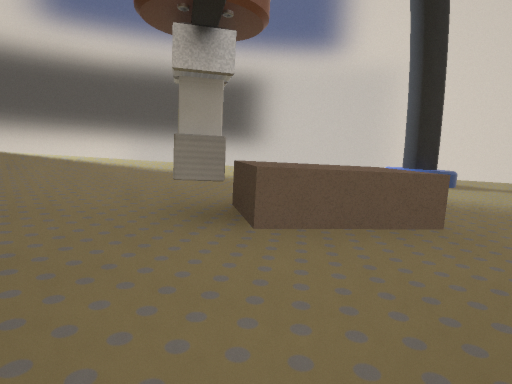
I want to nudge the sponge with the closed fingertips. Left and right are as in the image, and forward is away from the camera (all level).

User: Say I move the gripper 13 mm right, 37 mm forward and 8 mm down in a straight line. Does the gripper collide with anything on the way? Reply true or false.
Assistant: true
